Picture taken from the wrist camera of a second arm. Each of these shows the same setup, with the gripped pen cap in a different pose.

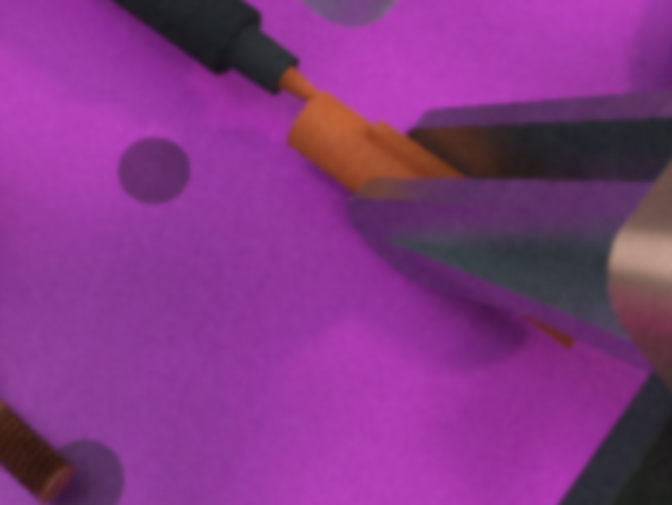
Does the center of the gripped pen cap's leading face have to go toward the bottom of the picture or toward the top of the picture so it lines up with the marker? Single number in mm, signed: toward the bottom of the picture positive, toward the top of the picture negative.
-3.6
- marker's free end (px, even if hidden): (317, 99)
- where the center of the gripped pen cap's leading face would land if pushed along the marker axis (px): (305, 116)

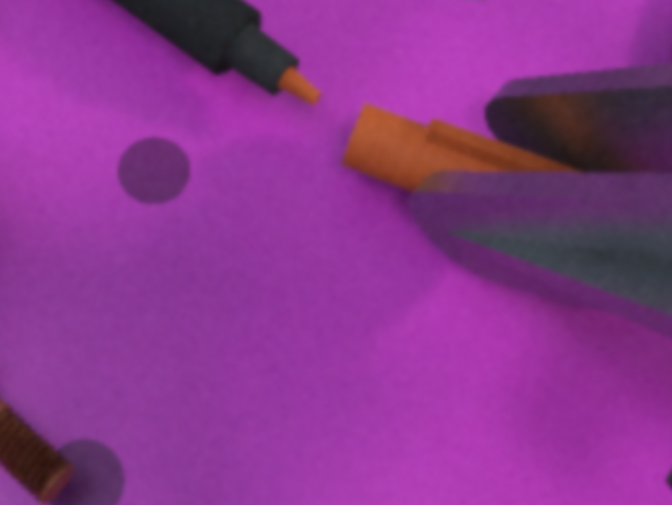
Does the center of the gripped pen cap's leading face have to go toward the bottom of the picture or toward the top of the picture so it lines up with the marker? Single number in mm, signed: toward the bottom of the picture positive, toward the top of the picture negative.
-1.2
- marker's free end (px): (317, 99)
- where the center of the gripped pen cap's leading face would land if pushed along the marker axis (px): (314, 106)

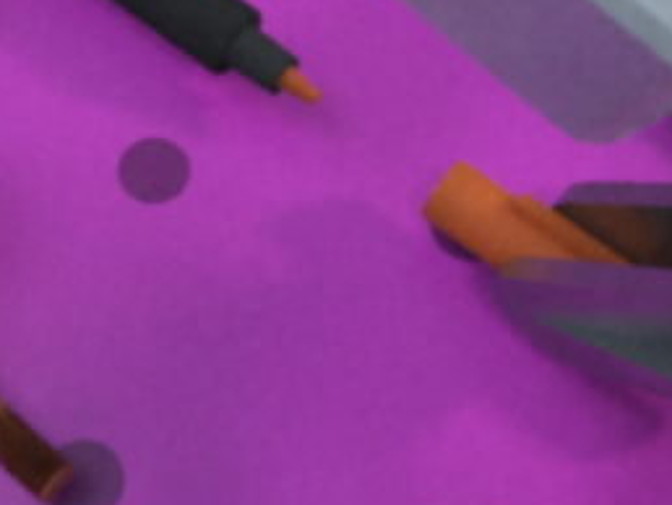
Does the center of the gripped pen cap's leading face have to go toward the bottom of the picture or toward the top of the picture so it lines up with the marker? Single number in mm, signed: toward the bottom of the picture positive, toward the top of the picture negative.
0.0
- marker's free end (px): (317, 99)
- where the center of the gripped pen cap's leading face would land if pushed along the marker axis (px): (317, 99)

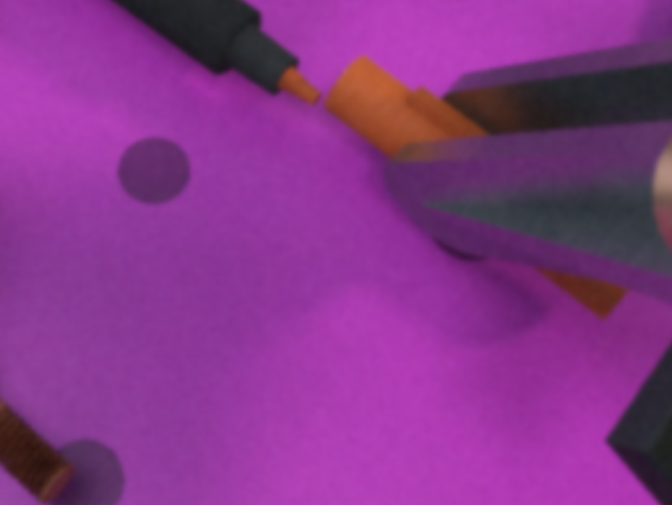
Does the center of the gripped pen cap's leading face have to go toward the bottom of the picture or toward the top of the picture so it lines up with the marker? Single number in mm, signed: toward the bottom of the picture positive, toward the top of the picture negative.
5.0
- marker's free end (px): (317, 99)
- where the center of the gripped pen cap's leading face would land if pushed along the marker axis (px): (334, 74)

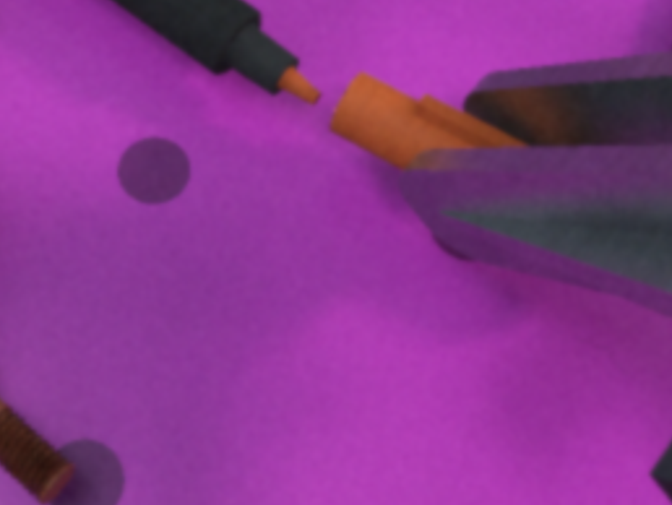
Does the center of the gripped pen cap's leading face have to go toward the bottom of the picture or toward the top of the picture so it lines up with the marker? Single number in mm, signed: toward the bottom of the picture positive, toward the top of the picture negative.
2.5
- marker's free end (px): (317, 99)
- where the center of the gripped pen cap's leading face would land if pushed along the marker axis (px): (320, 83)

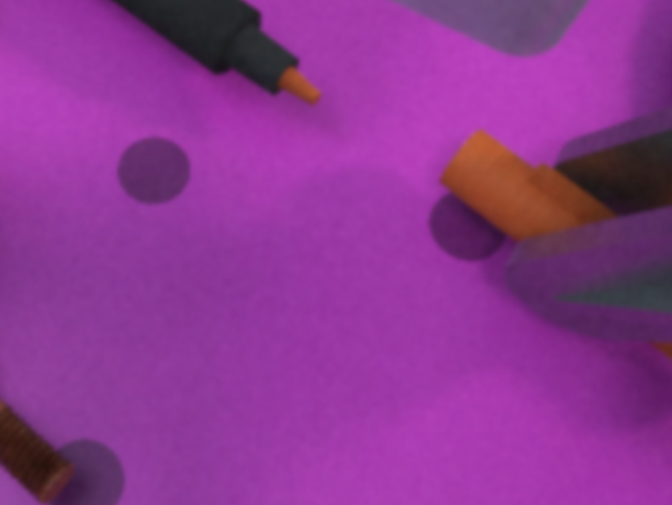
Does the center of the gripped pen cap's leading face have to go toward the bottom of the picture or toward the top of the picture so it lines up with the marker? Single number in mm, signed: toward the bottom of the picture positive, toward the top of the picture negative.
5.9
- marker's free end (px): (317, 99)
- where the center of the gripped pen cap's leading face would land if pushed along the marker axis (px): (341, 73)

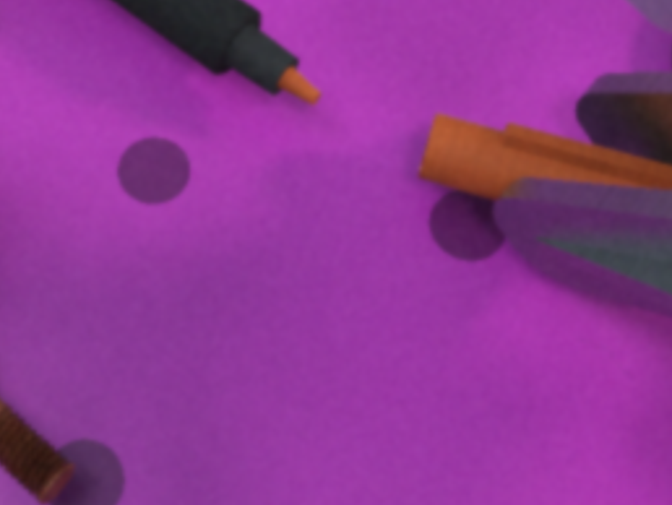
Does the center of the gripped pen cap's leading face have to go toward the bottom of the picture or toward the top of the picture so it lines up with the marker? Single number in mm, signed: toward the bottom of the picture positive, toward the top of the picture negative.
4.2
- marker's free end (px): (317, 99)
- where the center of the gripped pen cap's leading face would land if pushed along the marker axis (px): (333, 80)

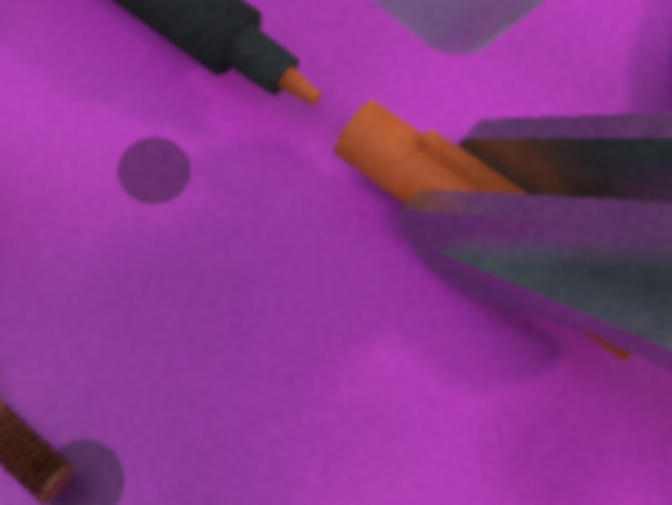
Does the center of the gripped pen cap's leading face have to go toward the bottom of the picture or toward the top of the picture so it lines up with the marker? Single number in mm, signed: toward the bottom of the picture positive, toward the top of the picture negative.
-0.2
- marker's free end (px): (317, 99)
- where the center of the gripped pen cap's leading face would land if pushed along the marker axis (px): (316, 100)
